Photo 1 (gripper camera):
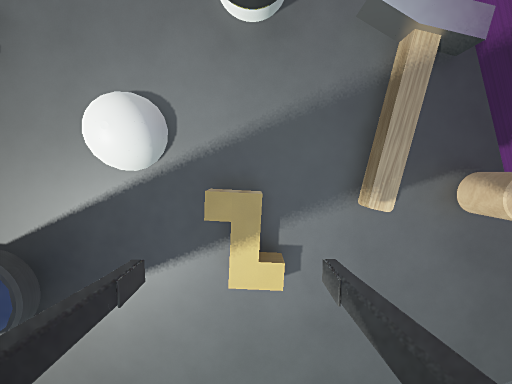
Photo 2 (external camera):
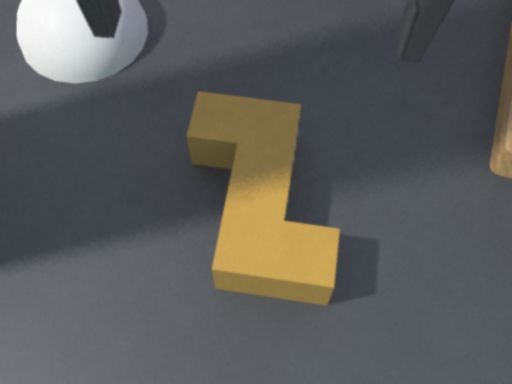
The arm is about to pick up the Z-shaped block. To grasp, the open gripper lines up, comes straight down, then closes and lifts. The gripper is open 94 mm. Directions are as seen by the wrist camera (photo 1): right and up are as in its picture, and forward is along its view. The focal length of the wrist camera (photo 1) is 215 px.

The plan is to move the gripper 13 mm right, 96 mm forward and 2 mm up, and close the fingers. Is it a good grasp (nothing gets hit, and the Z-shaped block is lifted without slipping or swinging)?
Yes.
